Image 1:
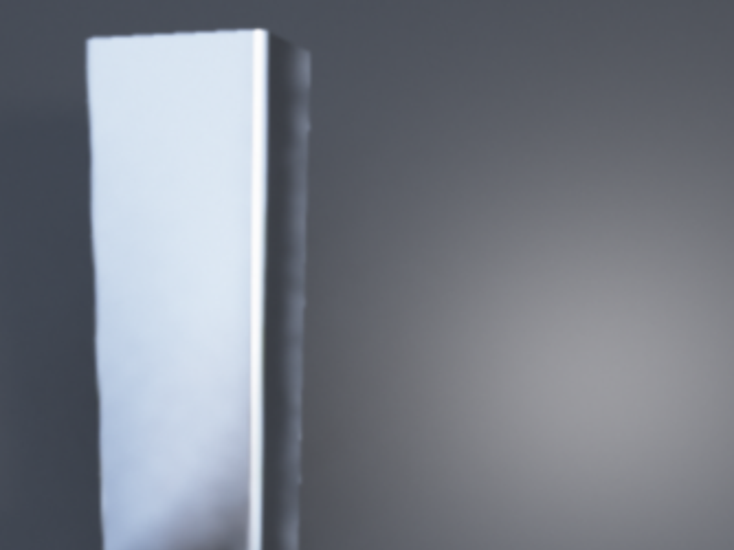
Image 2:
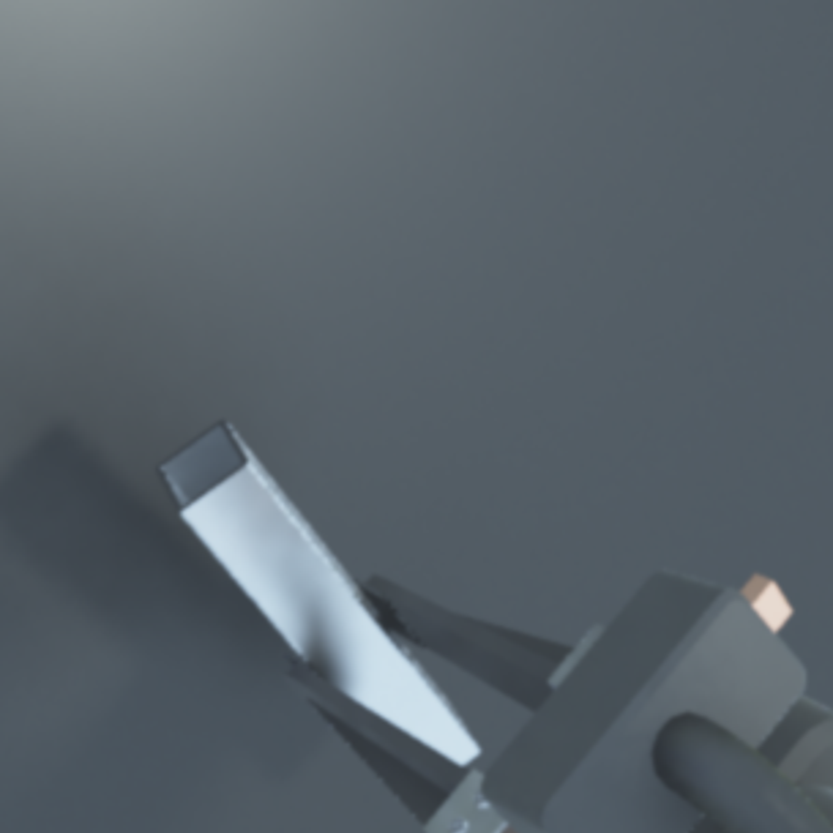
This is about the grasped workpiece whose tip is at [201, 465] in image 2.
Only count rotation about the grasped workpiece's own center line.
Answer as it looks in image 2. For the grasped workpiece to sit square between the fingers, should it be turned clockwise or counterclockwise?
Counterclockwise
